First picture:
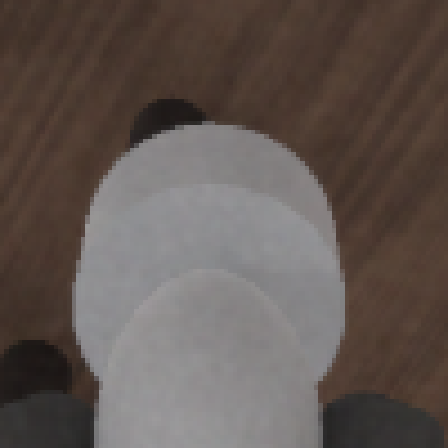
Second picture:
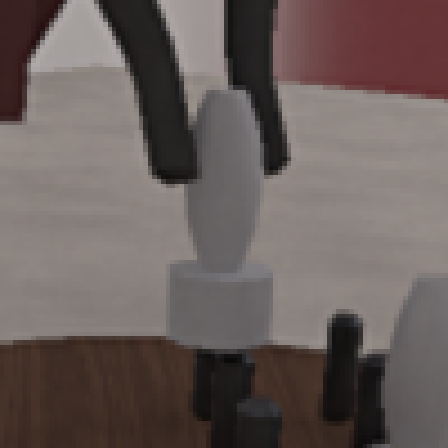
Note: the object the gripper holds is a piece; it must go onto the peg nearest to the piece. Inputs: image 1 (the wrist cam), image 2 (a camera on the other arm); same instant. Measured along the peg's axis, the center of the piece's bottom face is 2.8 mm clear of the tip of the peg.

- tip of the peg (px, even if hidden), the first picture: [161, 222]
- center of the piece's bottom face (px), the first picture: [209, 243]
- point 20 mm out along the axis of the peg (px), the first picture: [148, 328]
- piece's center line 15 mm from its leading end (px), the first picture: [209, 331]
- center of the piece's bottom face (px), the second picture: [218, 336]
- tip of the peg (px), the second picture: [235, 350]
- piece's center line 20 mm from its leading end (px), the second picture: [222, 225]
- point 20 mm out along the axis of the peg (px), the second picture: [244, 241]
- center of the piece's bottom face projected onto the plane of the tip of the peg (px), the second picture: [217, 352]
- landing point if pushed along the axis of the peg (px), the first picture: [210, 230]
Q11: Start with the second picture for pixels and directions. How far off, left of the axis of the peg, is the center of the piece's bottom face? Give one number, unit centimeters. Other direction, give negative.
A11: 0.3
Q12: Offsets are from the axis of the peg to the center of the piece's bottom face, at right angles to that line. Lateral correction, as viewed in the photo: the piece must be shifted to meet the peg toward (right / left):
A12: Right
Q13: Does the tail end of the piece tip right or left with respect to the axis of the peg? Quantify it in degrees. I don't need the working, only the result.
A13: 2 degrees left
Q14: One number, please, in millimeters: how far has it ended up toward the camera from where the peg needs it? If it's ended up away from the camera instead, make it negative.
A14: +2 mm
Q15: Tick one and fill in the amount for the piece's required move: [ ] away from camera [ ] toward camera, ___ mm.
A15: Away from camera, 2 mm
